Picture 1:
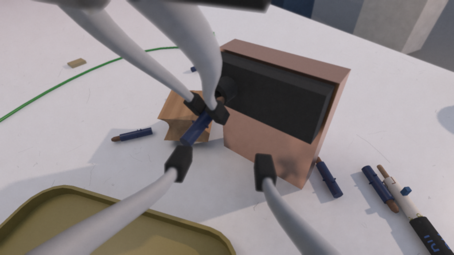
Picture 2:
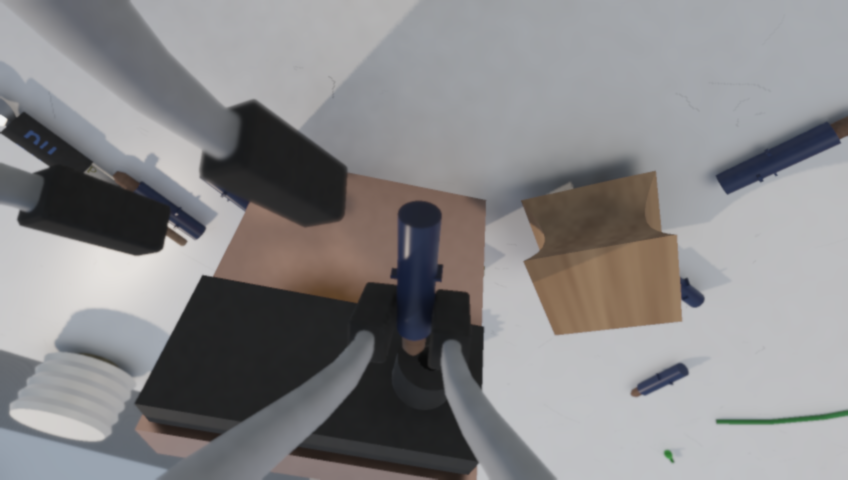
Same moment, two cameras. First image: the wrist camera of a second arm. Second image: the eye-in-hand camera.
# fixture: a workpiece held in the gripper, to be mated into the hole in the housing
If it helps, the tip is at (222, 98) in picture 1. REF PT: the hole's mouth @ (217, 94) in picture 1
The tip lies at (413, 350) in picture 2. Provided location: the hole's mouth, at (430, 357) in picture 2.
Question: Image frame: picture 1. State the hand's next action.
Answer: Tilt the workpiece's back end 11° up in the image, pivoting on its tip. Shift the workpiece 3.5 mm up in the image and 2.2 mm farther from the camera. Then slide it straight in.
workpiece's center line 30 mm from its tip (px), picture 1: (193, 133)
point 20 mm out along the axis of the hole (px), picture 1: (194, 111)
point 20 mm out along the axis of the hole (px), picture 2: (450, 308)
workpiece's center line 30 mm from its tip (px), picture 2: (418, 246)
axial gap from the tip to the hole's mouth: 0.3 mm
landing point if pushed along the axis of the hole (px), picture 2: (412, 350)
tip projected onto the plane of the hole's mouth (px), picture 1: (222, 98)
